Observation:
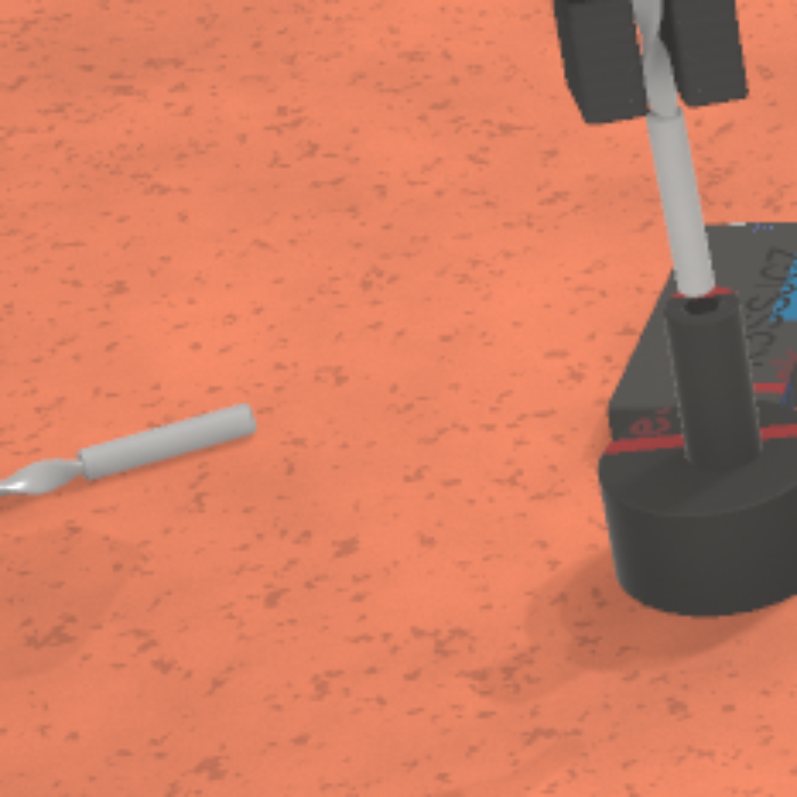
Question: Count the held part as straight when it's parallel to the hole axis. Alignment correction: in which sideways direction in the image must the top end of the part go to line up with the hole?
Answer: Right
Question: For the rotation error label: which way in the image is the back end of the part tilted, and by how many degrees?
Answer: Left, 2°
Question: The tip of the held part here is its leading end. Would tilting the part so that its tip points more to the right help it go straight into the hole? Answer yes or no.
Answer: no
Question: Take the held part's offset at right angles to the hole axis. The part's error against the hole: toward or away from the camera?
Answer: Toward
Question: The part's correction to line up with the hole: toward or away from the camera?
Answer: Away
